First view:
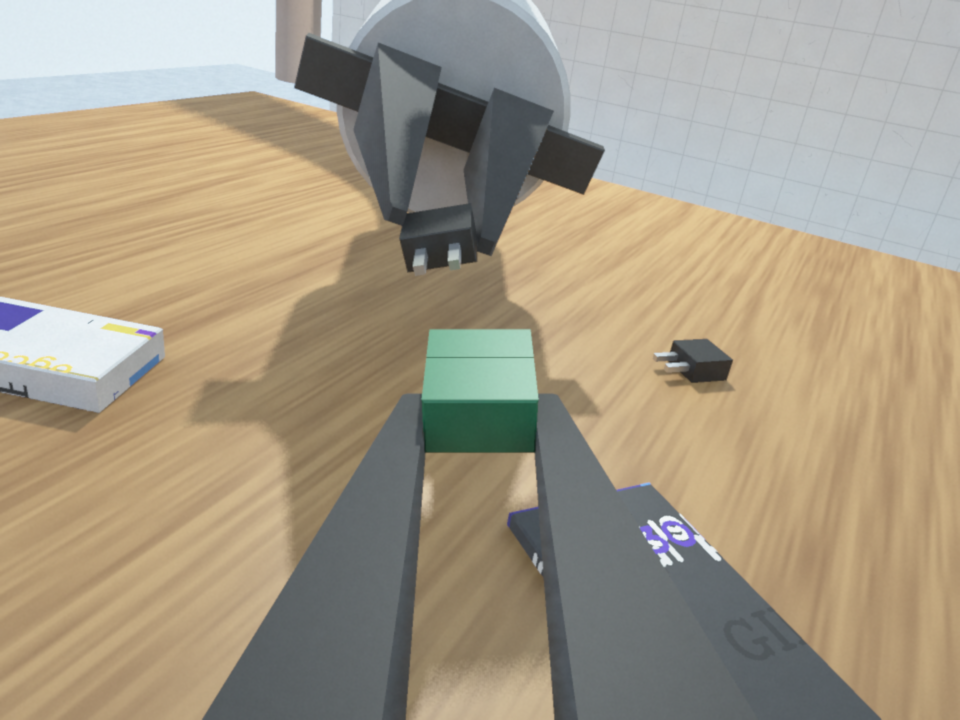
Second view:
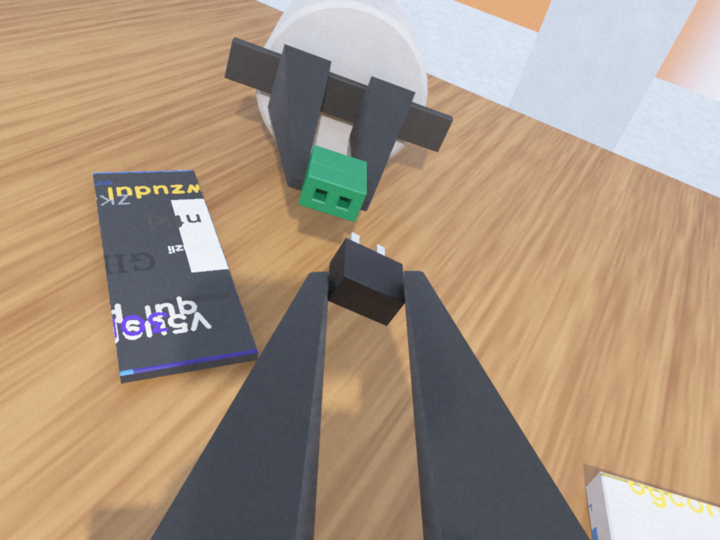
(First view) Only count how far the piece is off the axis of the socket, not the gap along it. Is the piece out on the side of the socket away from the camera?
No
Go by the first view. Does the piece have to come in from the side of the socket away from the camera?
No
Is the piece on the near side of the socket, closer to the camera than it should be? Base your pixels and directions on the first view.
Yes
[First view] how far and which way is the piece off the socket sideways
10.0 mm left
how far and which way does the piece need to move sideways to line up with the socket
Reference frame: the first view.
10.0 mm right
